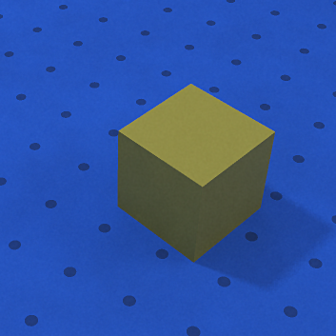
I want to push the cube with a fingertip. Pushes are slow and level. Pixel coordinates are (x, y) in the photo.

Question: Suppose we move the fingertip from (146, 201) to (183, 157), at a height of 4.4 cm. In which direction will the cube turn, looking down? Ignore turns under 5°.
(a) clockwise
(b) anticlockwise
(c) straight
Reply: c
